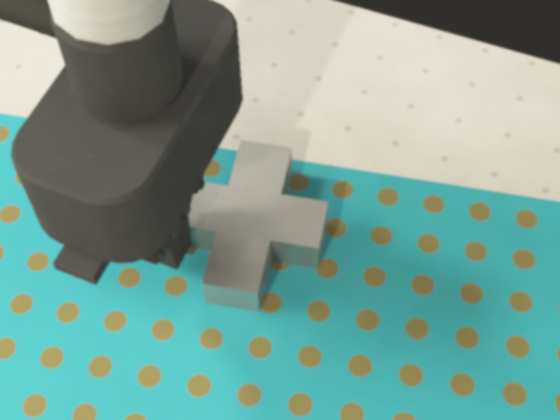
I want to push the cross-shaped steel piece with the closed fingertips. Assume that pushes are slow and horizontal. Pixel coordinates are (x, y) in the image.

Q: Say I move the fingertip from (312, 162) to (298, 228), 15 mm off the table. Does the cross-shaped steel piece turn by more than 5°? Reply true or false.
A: true
